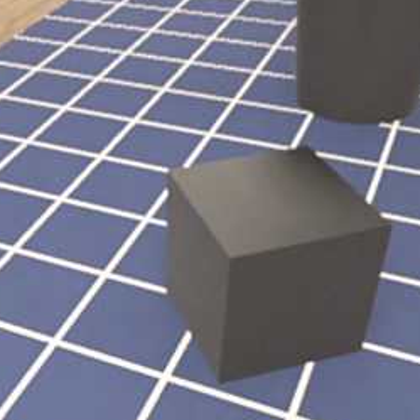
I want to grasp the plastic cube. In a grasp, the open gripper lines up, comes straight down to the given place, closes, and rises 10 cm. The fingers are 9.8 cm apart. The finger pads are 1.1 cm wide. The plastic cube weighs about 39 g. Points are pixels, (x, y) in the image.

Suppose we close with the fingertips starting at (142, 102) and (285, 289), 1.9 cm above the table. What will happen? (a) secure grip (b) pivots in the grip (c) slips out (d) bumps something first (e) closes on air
d
